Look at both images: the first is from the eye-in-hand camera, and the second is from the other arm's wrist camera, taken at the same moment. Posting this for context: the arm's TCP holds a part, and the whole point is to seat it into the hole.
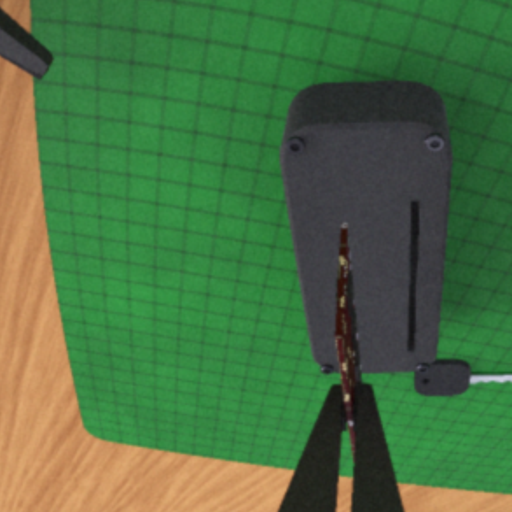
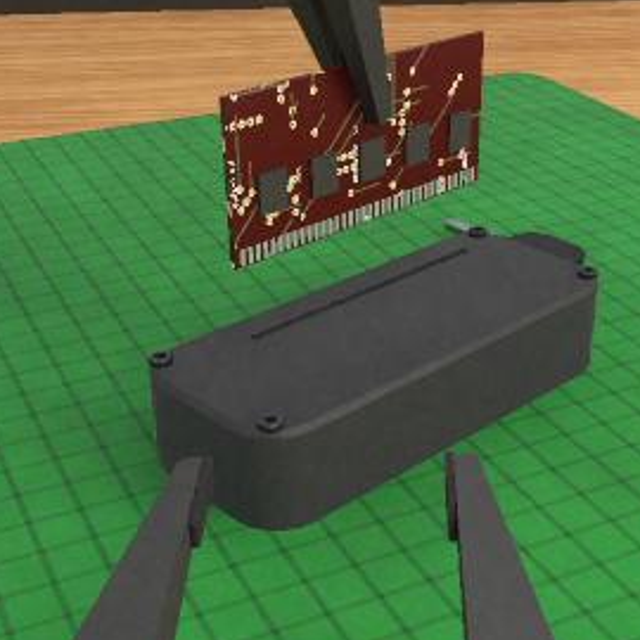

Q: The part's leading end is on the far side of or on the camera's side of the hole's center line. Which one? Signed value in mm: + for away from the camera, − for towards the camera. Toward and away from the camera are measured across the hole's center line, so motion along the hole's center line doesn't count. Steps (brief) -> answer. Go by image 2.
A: Image 2: leading end at (364, 221), hole at (367, 290)
Image 1: leading end at (353, 318), hole at (413, 286)
Let g be the gap along the axis, d the offset away from image 2's camera, and s the offset to the right in image 2
s ≈ -0.5 mm
In image 2 it looks 15.2 mm out along the axis: 0.9 g + 0.43 d = 15.2
In image 1 it looks -17.8 mm across the axis (right is positive): 0.69 d - 0.73 s = -17.8
Solving: g = 29.5 mm, d = -26.3 mm
Answer: -26.3
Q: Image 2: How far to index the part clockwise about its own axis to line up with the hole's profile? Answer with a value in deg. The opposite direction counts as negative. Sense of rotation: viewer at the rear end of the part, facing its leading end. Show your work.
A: Across its leading end, its midline runs from (239, 267) to (470, 181)
Matched to the hole, that would run from (238, 266) to (471, 182)
So it's rolled about 1° counterclockwise
Answer: 1
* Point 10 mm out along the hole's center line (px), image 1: (414, 308)
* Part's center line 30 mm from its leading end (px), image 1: (351, 407)
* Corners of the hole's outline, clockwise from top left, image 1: (411, 202), (420, 202), (414, 351), (407, 351)
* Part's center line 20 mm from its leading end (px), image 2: (364, 132)
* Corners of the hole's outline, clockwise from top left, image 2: (249, 335), (461, 248), (469, 251), (256, 339)
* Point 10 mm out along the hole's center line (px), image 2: (367, 253)
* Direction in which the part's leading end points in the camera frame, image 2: [-0.01, 0.86, 0.51]
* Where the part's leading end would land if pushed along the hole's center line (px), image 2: (365, 338)
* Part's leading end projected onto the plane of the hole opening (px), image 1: (355, 248)
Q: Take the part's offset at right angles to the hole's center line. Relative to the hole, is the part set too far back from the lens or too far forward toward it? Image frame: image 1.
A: Too far forward toward the lens, 18.5 mm.
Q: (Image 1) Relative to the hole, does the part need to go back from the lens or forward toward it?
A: Back from the lens, 18.5 mm.
